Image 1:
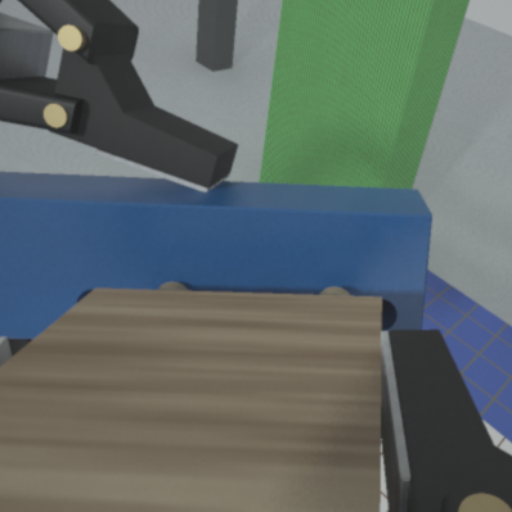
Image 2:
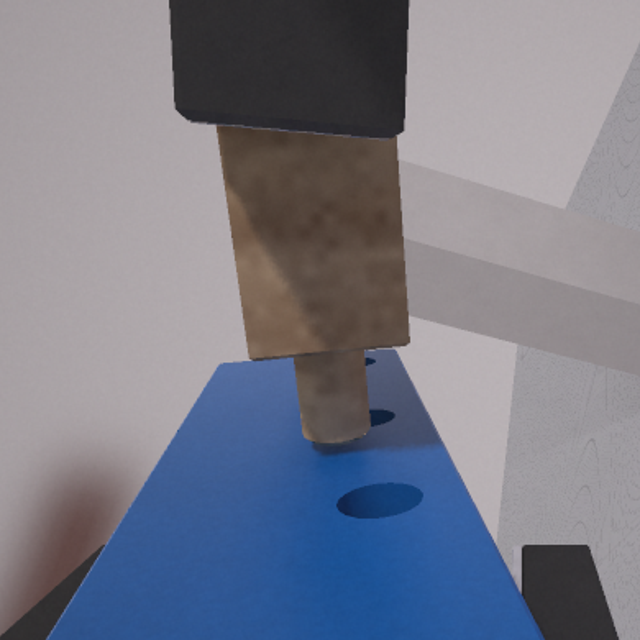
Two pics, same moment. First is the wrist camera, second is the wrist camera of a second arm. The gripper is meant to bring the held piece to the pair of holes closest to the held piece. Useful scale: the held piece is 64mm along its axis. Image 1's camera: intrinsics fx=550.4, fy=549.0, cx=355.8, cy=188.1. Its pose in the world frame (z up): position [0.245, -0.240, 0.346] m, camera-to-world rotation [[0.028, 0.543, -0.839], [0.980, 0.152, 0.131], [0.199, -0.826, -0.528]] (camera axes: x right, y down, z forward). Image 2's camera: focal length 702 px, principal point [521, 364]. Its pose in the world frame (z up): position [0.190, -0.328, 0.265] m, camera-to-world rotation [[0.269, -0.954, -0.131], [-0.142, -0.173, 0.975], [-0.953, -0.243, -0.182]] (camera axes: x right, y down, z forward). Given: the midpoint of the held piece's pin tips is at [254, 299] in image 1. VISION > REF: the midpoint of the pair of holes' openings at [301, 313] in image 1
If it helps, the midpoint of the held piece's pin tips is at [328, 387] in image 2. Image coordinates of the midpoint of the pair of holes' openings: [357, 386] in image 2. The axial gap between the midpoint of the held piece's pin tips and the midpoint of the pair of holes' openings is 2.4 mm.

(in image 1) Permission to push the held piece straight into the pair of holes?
No. Tilt the held piece's tail end 5° right, pivoting on its leading end. Twist it 2° clockwise, as seen from its tail end. Move the held piece 9.1 mm right and 2.1 mm farther from the camera. Then guide it straight in.

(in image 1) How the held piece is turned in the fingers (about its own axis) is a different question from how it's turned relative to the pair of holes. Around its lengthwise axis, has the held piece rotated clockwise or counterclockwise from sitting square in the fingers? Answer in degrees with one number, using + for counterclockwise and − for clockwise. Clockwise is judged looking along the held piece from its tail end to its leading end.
0

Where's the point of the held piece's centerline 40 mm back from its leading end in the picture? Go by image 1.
[175, 452]

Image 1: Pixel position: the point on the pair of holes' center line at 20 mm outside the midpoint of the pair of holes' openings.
[293, 372]

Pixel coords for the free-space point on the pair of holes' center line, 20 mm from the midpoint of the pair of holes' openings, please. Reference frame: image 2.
[343, 236]

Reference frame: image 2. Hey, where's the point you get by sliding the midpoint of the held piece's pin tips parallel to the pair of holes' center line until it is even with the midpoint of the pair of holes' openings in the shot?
[330, 406]

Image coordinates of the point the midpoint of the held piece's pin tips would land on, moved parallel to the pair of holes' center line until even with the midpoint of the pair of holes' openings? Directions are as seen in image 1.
[256, 294]

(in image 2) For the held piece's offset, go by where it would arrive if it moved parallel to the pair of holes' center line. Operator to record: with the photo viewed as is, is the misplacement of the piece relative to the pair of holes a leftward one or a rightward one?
Leftward

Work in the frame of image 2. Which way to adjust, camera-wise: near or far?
Far.

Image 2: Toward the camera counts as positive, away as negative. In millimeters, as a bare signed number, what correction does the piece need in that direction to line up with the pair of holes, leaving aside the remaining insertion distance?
-8.6

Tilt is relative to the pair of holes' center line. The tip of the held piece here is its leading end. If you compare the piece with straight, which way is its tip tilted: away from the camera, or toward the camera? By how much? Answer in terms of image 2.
Away from the camera, 5 degrees

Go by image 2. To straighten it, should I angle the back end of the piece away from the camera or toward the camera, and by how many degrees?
Away from the camera, 5 degrees
